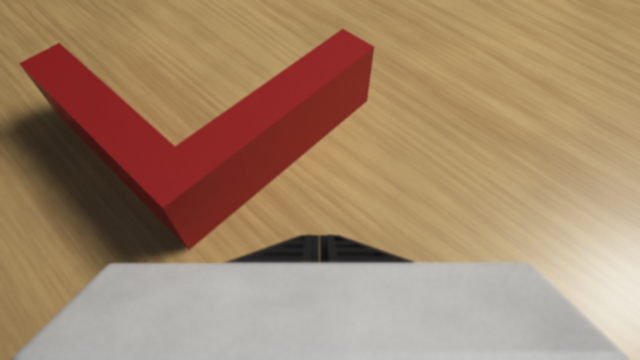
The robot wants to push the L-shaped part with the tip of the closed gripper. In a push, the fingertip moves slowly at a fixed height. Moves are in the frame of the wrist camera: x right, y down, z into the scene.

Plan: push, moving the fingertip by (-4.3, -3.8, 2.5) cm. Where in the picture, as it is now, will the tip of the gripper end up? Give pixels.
(217, 152)

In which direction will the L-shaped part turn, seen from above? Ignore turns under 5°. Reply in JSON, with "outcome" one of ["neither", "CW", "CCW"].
{"outcome": "neither"}
